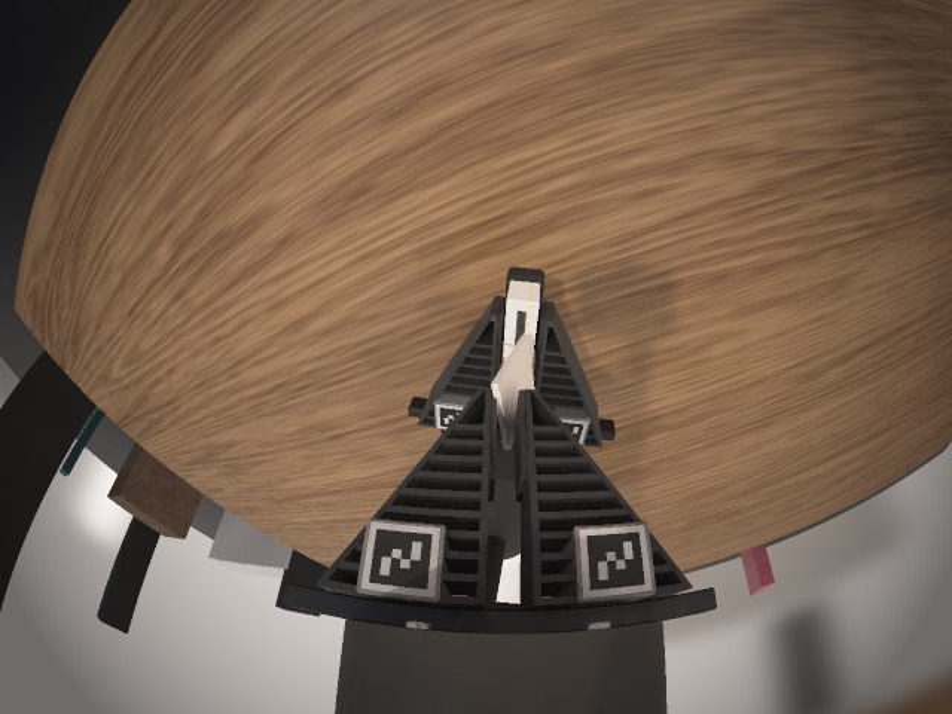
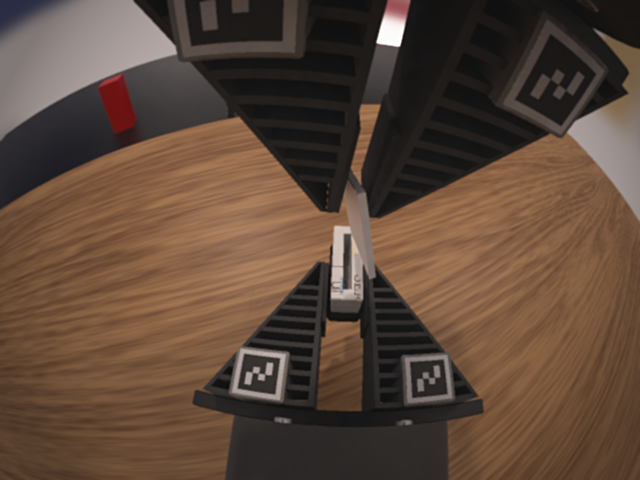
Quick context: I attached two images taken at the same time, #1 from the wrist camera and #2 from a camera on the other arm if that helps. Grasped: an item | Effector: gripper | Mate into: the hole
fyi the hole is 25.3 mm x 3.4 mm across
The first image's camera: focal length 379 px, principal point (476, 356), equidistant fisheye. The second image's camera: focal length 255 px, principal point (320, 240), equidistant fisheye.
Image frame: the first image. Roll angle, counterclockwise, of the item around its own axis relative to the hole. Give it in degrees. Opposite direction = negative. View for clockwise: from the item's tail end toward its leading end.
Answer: +14
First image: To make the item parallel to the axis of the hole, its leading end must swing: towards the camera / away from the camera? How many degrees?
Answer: towards, 11°
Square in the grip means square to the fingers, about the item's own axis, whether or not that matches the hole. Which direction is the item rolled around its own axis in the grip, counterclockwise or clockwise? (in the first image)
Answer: counterclockwise
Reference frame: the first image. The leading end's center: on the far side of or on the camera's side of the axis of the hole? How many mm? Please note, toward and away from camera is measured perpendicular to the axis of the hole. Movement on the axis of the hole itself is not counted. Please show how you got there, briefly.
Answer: The first image: leading end at (529, 365), hole at (519, 339)
The second image: leading end at (362, 252), hole at (347, 259)
Let g be the gap along the axis, d the offset away from the first image's camera, and s the offset to the right in the first image
s ≈ 4.5 mm
In the first image it looks 9.0 mm out along the axis: 0.62 g + 0.78 d - 0.02 s = 9.0
In the second image it looks 2.9 mm out along the axis: 0.53 g - 0.85 d + 0.09 s = 2.9
Solving: g = 10.3 mm, d = 3.5 mm
=> far side, 3.5 mm
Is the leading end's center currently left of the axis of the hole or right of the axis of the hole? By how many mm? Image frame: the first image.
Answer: right, 4.5 mm
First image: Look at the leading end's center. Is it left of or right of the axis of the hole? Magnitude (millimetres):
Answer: right, 4.5 mm
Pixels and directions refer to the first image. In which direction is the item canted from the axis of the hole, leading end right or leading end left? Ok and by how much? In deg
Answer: right, 12°
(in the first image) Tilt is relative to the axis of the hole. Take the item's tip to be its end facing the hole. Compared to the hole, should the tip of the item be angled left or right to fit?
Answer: Left.
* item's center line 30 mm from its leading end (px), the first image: (503, 415)
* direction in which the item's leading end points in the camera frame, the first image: [0.37, -0.47, 0.81]
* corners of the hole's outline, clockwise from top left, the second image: (343, 233), (351, 233), (351, 289), (342, 288)
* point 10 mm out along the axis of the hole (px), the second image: (349, 244)
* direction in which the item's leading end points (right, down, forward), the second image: [0.22, 0.72, 0.66]
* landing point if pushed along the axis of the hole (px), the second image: (359, 267)
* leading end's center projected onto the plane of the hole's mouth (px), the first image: (530, 347)
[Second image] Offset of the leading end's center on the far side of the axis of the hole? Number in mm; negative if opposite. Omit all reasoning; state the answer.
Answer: -2.7
